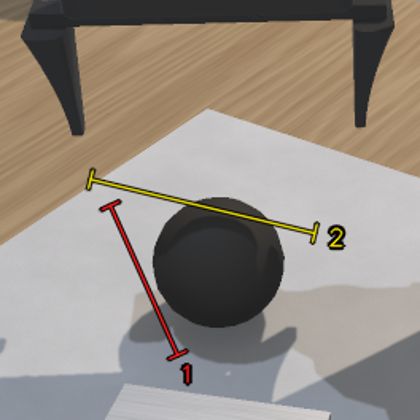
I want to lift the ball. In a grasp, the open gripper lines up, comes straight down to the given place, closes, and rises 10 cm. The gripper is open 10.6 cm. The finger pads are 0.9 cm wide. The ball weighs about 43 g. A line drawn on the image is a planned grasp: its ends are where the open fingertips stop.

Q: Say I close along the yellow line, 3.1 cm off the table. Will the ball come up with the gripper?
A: No.
